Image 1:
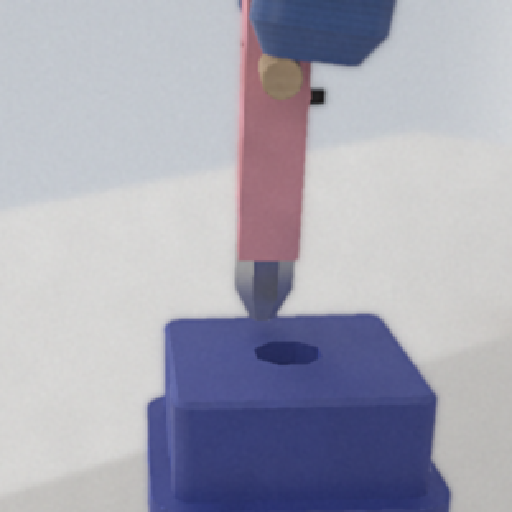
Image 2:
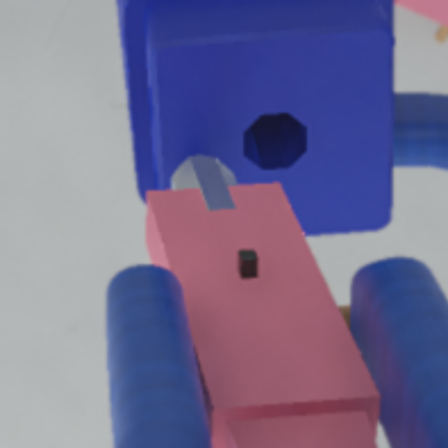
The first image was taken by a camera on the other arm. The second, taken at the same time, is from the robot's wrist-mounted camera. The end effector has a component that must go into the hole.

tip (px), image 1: (261, 315)
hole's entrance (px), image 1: (287, 352)
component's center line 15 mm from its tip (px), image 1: (271, 121)
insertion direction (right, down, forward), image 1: [0.04, 0.92, 0.40]
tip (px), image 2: (195, 167)
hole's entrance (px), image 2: (275, 141)
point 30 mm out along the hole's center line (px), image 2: (356, 420)
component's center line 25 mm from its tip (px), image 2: (278, 388)
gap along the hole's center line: 0.8 mm
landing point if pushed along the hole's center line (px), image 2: (194, 161)
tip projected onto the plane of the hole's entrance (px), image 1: (261, 325)
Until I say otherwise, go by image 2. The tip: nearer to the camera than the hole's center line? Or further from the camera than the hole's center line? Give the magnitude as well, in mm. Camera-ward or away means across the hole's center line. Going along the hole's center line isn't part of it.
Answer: further, 0.1 mm
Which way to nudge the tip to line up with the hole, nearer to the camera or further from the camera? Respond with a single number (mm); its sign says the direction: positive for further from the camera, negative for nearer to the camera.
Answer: -0.1
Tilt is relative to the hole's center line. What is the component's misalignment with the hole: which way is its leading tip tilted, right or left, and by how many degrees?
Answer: Left, 5.5 degrees
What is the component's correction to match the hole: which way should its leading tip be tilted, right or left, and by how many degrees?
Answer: Right, 5.5 degrees
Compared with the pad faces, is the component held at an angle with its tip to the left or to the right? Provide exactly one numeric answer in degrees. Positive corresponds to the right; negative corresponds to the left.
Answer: -5.5
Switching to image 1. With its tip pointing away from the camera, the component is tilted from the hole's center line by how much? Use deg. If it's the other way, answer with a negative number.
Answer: 5.4
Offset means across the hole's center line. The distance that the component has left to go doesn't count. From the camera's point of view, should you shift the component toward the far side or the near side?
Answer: The near side
